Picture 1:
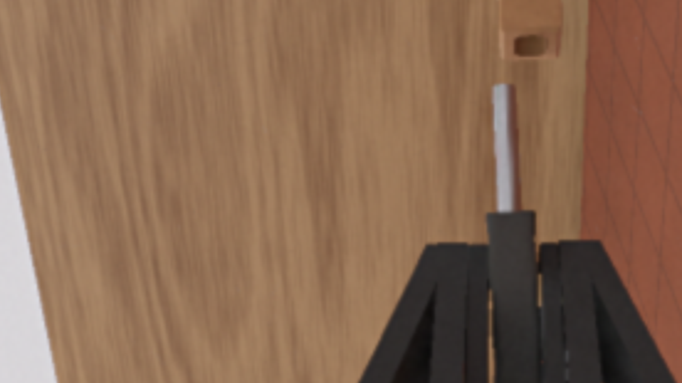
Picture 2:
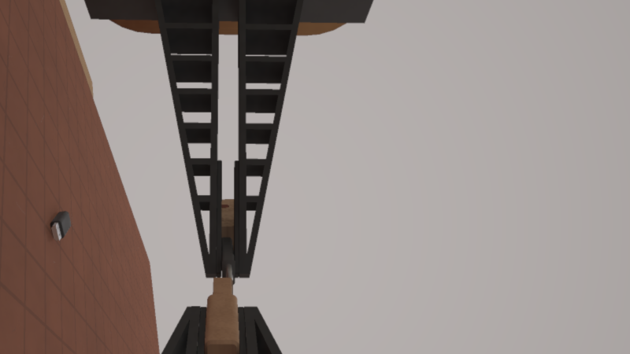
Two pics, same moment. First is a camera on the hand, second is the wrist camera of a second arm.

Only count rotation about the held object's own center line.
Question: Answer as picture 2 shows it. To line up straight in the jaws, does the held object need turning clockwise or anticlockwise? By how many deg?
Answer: Clockwise, 1°
